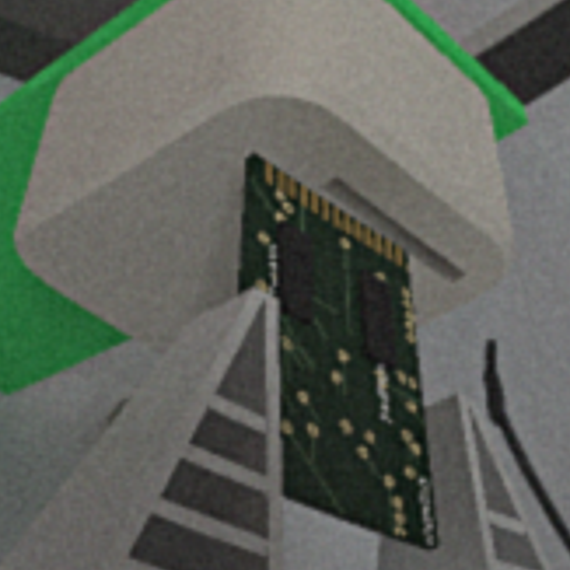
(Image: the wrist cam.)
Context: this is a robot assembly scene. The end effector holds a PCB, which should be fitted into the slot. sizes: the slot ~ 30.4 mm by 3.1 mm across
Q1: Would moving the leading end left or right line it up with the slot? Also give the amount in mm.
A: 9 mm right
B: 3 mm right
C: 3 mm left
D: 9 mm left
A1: A
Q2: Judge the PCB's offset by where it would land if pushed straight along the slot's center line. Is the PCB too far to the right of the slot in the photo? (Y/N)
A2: N
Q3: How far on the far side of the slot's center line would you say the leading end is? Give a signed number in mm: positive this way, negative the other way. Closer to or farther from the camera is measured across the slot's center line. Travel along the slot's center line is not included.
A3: -11
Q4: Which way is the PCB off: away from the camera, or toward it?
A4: toward
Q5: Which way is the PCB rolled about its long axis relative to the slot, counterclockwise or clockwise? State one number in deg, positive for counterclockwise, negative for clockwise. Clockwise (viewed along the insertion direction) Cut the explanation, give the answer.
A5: 4.8
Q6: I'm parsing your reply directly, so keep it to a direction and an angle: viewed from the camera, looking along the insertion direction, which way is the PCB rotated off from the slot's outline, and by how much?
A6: counterclockwise 4.8°
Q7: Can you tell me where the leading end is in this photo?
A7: (329,206)
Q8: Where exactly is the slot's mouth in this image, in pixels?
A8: (397,233)
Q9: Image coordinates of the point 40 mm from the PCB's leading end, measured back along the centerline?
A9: (338,461)
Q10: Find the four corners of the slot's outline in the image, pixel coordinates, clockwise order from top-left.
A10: (319,186), (336,176), (467,274), (451,283)
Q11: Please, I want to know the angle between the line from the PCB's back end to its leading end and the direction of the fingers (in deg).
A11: 4.7°
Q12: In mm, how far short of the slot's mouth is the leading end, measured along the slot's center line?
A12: 4 mm
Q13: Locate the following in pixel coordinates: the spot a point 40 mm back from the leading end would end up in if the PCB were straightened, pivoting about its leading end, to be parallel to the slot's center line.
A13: (333,466)
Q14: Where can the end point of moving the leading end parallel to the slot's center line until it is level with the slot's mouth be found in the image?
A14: (329,184)
